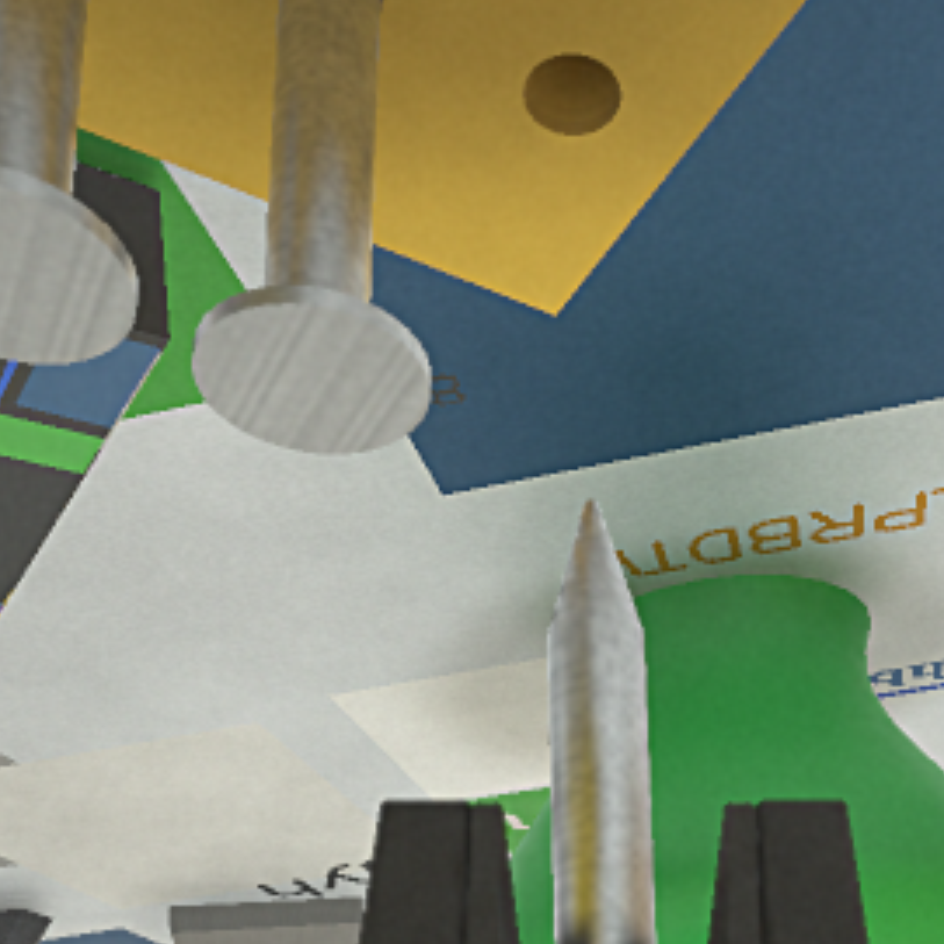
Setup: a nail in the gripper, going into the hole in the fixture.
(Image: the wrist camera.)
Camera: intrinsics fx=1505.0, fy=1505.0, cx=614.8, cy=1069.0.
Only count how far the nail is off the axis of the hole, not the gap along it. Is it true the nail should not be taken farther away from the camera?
Yes
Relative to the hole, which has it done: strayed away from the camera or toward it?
away
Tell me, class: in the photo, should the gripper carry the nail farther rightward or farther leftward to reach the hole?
It should carry it farther leftward.
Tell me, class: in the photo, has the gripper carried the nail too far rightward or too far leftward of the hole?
It has carried it too far rightward.
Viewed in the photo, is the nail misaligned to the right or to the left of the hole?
Right
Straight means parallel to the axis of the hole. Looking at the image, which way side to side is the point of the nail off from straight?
Left
